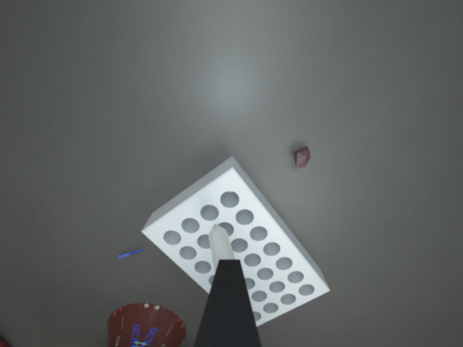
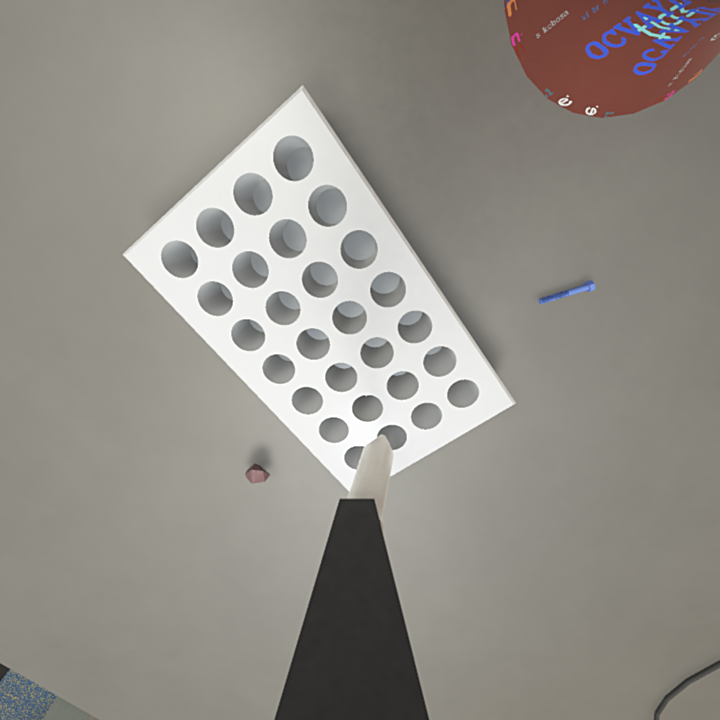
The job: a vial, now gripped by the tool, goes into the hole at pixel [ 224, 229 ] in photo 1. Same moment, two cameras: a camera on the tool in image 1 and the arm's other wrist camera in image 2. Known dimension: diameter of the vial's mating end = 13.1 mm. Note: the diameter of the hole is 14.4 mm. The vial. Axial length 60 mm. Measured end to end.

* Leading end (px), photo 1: x=215, y=225
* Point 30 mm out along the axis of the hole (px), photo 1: x=223, y=257
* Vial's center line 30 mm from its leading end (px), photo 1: x=222, y=253
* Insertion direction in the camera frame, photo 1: [0.00, -0.37, 0.93]
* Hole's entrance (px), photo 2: x=367, y=408
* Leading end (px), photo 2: x=382, y=437
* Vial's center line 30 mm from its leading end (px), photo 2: x=370, y=485
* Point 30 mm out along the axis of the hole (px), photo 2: x=368, y=449
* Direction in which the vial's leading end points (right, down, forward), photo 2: [0.21, -0.38, 0.90]
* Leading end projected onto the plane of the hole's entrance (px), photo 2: x=381, y=427
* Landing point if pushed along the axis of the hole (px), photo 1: x=216, y=219
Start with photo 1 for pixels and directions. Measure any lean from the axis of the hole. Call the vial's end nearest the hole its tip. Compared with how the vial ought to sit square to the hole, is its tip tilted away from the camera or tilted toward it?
Away from the camera
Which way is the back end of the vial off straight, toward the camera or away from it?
Toward the camera, by 2.2°.
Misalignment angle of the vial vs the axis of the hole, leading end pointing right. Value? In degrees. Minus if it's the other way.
-11.5
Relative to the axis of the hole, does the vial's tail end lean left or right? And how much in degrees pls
Right, 11.5 degrees
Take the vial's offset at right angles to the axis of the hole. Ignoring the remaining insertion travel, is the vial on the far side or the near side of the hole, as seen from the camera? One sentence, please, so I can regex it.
It is on the near side.
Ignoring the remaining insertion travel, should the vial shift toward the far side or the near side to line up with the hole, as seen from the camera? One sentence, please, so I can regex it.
It should shift toward the far side.
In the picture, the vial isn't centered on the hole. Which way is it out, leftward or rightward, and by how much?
Leftward, 7.4 mm
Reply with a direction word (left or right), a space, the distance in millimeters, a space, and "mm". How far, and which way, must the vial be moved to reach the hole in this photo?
right 7.4 mm
